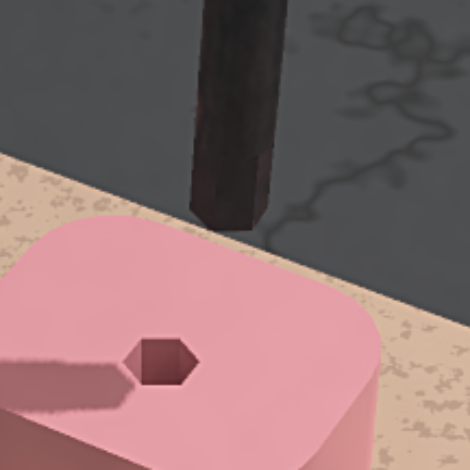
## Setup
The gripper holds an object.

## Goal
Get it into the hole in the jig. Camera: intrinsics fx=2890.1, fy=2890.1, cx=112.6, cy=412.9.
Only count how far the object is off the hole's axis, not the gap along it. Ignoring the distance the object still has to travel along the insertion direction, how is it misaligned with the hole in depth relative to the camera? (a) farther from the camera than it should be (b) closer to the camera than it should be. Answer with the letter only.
b

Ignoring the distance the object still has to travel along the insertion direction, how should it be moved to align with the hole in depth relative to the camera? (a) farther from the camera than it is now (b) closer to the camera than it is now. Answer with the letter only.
a

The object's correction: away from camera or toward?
Away from the camera.

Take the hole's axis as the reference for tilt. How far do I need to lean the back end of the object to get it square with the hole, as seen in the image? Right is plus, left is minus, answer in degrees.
-2.0°

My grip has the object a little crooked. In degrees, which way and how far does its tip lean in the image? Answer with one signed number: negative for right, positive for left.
2.0°

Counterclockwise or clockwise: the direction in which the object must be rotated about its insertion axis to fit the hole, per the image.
clockwise

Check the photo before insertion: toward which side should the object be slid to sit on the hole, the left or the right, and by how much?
The left, 6.4 mm
